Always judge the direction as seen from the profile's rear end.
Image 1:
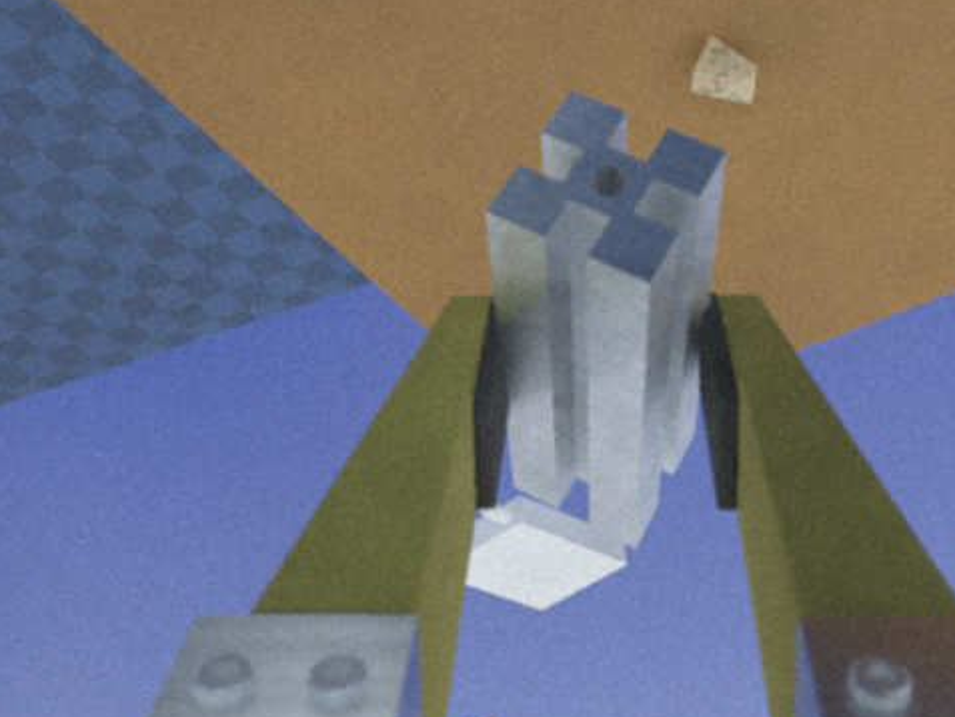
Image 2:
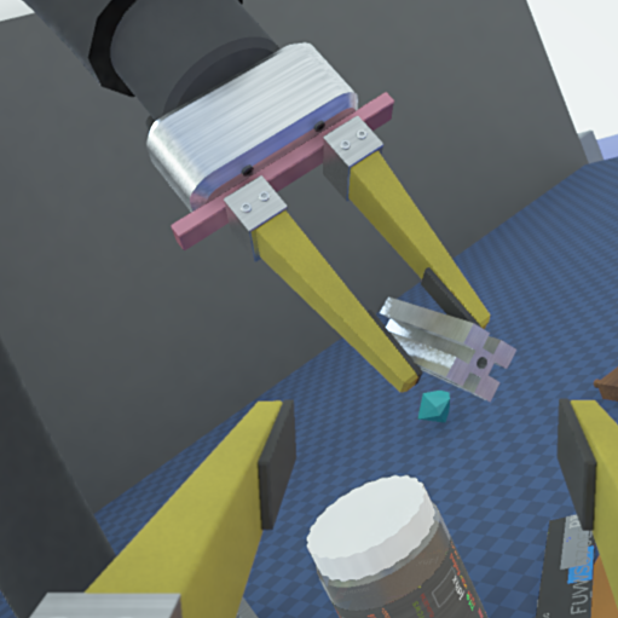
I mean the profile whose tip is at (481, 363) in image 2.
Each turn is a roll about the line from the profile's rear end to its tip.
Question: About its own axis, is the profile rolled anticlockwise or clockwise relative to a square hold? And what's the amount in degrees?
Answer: 27.6° clockwise
